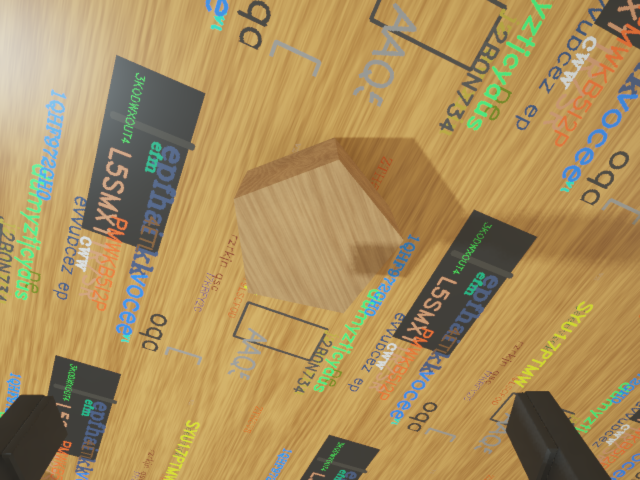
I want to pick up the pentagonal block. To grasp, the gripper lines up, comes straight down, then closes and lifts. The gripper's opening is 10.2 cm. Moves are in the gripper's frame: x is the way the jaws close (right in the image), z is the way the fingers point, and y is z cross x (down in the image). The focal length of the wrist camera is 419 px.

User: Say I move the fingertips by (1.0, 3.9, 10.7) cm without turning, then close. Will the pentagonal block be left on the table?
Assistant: Yes

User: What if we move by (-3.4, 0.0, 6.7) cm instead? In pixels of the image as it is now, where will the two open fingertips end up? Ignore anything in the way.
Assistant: (66, 266) and (342, 265)

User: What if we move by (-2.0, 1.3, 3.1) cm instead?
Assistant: (62, 360) and (393, 358)

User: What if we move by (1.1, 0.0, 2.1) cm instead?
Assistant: (144, 350) and (517, 347)

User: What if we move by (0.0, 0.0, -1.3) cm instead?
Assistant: (27, 466) and (535, 461)

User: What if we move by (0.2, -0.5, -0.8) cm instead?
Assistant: (41, 430) and (539, 425)

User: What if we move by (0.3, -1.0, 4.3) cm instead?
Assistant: (138, 276) and (469, 275)
